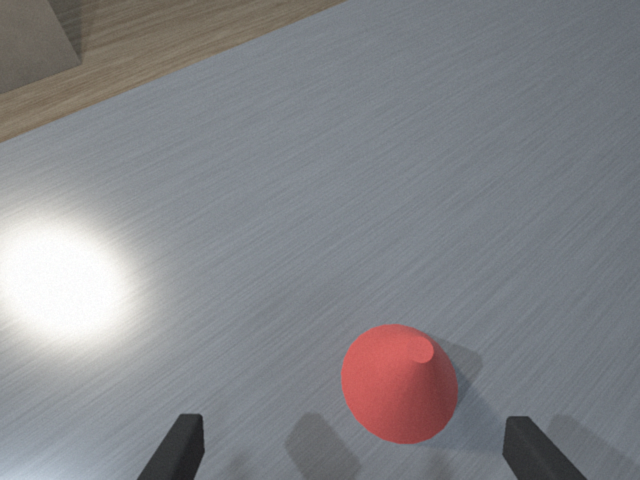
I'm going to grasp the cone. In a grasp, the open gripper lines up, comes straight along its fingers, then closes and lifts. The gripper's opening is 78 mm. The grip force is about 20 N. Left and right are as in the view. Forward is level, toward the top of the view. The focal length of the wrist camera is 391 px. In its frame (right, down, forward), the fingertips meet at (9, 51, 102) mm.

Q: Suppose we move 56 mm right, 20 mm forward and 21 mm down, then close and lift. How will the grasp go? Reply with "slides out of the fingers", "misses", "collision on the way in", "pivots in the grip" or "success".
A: collision on the way in
